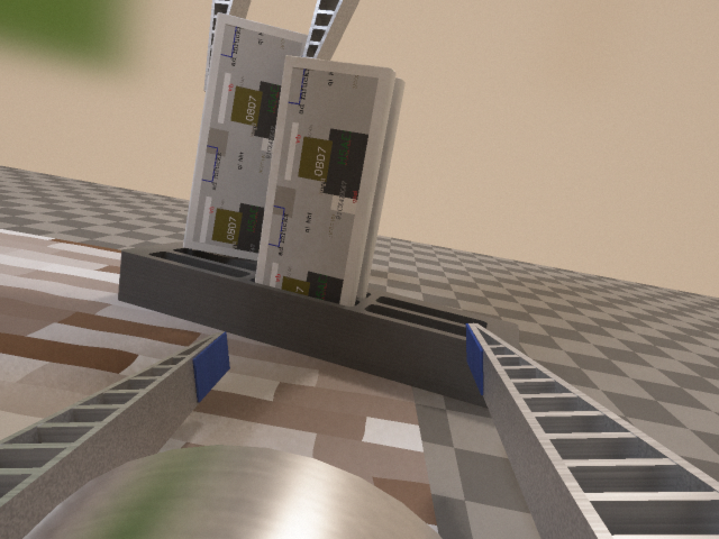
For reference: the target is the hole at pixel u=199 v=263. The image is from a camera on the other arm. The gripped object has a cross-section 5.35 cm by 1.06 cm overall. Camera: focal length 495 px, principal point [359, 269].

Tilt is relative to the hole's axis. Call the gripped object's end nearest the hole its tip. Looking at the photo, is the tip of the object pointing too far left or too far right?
It's pointing too far left.
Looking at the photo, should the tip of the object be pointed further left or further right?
It should be pointed further right.
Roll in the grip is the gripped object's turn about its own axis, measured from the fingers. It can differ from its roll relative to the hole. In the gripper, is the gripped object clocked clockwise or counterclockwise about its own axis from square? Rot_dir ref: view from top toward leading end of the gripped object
Counterclockwise
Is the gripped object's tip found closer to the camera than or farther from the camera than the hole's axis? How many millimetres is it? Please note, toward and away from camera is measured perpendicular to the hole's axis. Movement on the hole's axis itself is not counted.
Can't tell exactly from this view: somewhere between 19.0 mm farther and 30.0 mm farther. A closer look or another angle would help.
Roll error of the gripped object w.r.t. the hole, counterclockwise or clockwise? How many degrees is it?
23.9° counterclockwise
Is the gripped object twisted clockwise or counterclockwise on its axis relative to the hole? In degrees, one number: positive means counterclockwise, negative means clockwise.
23.9
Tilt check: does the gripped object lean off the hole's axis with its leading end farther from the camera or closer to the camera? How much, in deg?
1.1° closer
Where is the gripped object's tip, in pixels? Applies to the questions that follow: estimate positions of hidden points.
[228, 254]
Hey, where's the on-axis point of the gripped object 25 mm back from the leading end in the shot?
[235, 214]
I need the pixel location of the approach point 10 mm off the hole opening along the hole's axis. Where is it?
[201, 246]
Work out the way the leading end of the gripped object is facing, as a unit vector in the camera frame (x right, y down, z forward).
[-0.20, 0.96, 0.17]
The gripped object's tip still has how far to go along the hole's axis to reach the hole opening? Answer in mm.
1.2 mm
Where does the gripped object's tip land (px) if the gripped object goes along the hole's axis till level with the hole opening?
[228, 256]
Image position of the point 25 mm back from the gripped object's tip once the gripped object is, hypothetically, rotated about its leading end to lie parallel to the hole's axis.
[233, 214]
